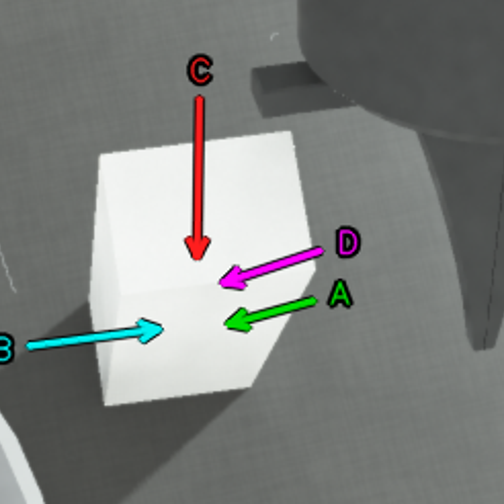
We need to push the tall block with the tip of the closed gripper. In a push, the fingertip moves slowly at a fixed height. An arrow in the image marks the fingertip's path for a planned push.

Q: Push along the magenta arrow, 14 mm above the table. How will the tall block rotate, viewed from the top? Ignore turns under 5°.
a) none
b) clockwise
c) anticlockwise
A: c
